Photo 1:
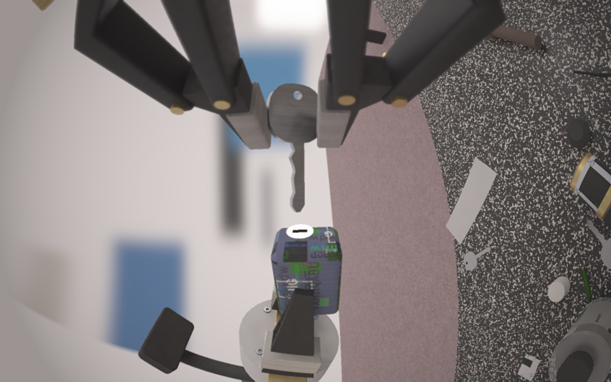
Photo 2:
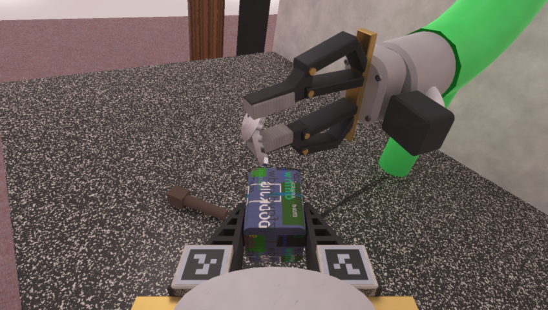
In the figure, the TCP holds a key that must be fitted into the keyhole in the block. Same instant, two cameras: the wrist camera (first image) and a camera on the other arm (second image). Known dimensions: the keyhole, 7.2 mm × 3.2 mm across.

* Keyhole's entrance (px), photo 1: (299, 231)
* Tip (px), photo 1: (297, 211)
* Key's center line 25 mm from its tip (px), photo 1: (296, 154)
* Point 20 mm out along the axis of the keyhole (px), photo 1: (297, 191)
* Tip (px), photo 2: (264, 164)
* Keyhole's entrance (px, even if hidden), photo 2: (260, 180)
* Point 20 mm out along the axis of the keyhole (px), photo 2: (261, 154)
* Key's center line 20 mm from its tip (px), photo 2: (258, 142)
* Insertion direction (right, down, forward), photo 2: [0.00, 0.68, -0.73]
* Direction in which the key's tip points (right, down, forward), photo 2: [0.21, 0.65, -0.73]
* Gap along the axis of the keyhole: 11.2 mm
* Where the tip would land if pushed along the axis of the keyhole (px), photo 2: (264, 179)
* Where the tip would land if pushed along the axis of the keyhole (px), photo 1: (298, 233)
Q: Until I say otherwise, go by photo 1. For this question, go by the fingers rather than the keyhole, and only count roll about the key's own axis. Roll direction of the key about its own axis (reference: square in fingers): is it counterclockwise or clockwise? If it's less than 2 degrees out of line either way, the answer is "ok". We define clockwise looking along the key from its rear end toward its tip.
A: Counterclockwise
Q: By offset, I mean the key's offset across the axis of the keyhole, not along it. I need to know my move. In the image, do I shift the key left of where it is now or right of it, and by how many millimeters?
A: Right of it, 0.8 mm
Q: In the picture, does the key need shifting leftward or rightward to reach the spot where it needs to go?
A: It needs shifting rightward.
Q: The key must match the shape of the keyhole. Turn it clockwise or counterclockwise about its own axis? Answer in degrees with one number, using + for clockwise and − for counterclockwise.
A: +31
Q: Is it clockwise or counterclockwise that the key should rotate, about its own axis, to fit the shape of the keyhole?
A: Clockwise
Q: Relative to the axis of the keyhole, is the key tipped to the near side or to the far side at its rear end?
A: Far side
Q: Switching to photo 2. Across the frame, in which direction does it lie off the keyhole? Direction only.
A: right
